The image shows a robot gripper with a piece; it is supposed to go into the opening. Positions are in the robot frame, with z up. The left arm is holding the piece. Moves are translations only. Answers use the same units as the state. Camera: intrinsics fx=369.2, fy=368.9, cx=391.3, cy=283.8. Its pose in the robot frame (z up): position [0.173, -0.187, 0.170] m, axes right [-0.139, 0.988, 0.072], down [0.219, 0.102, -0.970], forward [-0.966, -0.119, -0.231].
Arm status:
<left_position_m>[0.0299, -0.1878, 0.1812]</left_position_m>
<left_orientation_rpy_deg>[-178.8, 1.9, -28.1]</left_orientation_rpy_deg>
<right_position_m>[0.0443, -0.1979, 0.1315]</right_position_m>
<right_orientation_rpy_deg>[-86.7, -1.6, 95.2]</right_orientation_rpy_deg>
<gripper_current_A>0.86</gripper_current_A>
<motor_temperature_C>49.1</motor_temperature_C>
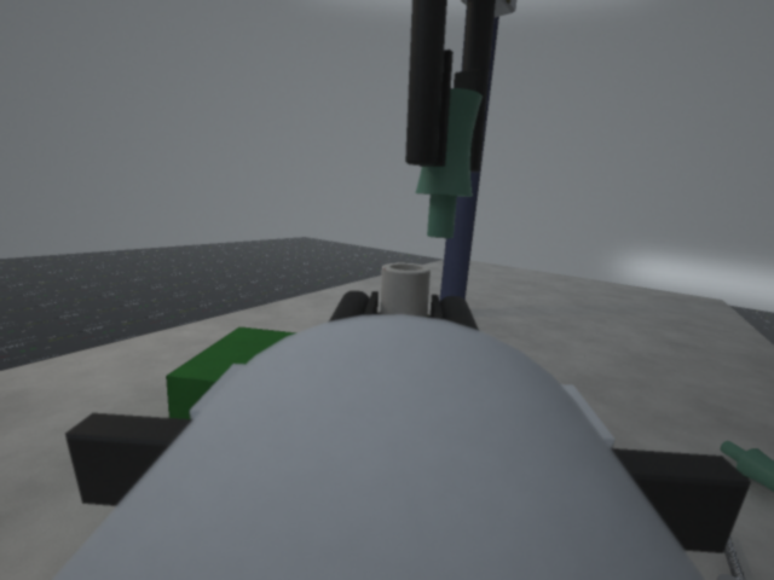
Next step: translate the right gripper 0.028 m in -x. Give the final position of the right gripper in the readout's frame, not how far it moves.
[0.0163, -0.1979, 0.1315]
